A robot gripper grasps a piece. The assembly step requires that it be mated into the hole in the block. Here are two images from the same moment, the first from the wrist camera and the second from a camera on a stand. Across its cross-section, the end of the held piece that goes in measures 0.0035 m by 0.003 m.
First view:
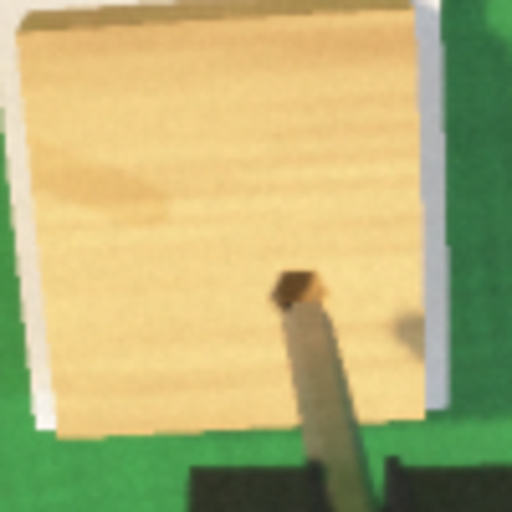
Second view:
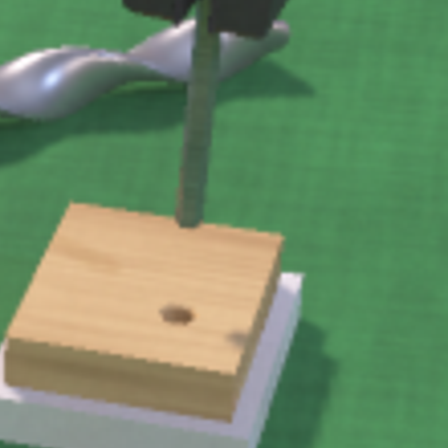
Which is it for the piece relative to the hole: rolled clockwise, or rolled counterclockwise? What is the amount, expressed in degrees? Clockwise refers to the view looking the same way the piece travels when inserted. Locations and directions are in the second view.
Unclear from this view: somewhere between 11 degrees clockwise and 17 degrees counterclockwise. I'd look again from closer, or from another side.

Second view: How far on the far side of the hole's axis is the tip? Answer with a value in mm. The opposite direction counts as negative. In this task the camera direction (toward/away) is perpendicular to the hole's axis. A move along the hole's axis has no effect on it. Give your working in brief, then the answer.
The second view: tip at [188, 223], hole at [178, 313]
The first view: tip at [306, 320], hole at [299, 296]
Let g be the gap along the axis, d the offset away from the second view's camera, and s the offset to the right in the second view
s ≈ 0.7 mm
In the second view it looks 11.3 mm out along the axis: 0.83 g + 0.56 d = 11.3
In the first view it looks 1.7 mm out along the axis: 0.36 g - 0.92 d - 0.12 s = 1.7
Solving: g = 11.8 mm, d = 2.7 mm
Final answer: 2.7
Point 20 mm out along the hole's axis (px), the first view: [311, 405]
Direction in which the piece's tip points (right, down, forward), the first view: [0.00, -0.37, 0.93]
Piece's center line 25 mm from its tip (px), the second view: [206, 46]
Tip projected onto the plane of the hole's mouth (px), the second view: [184, 301]
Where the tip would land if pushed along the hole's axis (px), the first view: [299, 262]

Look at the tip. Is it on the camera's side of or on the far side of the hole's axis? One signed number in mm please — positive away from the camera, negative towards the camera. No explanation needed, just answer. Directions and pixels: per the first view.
-2.7

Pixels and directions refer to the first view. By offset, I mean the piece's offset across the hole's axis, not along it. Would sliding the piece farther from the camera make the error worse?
No
